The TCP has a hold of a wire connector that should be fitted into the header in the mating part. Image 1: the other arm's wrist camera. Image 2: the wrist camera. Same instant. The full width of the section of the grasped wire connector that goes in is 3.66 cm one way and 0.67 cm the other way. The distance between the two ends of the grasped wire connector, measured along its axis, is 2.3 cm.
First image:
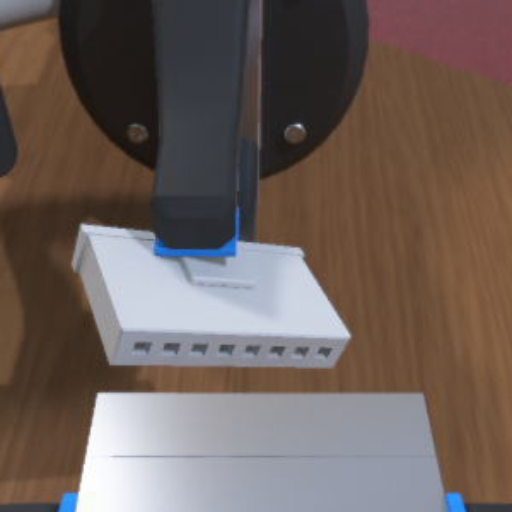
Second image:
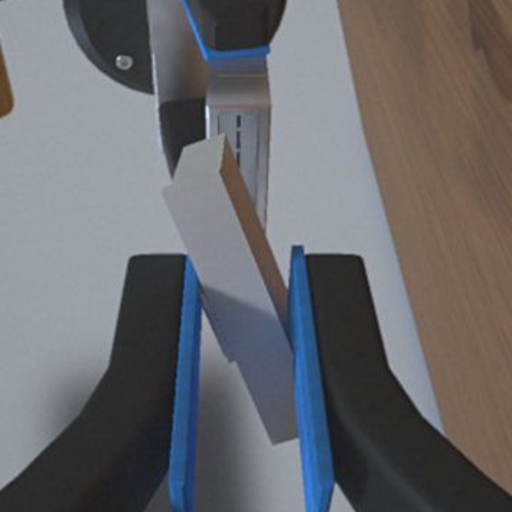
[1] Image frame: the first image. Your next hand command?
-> Swing the wire connector's rear end 19.9 deg right, pivoting on its leading end. Twist it 21.0 deg clockwise, as seen from its rear end. Move the wire connector 2.9 mm right and 1.2 mm closer to the camera. Then slide it straight in.

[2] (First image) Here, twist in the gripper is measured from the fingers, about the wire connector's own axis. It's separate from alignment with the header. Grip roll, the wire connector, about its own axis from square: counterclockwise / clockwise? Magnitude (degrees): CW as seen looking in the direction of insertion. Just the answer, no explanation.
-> 20.8 deg counterclockwise
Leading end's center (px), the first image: (238, 351)
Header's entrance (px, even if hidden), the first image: (259, 417)
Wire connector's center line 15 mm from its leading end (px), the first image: (206, 285)
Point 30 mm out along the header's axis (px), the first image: (258, 270)
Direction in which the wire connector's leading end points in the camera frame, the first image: [0.34, 0.73, -0.59]
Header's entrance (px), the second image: (238, 202)
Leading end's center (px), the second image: (246, 243)
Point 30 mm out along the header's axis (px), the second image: (240, 340)
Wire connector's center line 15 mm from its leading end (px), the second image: (247, 289)
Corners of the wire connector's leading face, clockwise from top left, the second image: (184, 146), (225, 131), (304, 331), (266, 343)
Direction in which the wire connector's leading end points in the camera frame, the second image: [0.03, -0.30, 0.96]
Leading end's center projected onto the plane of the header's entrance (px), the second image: (245, 190)
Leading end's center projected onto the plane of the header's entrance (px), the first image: (237, 423)

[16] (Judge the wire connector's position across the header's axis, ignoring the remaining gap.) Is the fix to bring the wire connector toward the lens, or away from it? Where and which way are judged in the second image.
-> Away from the lens, 2.8 mm.
